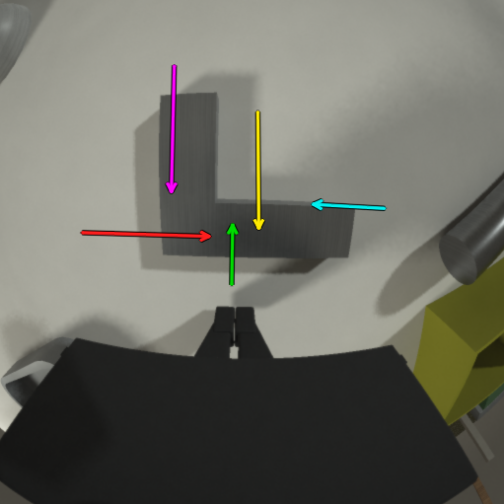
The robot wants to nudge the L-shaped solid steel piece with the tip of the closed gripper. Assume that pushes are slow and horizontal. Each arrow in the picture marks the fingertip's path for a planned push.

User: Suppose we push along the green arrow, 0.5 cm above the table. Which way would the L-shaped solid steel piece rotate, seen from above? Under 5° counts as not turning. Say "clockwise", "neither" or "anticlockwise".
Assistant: neither
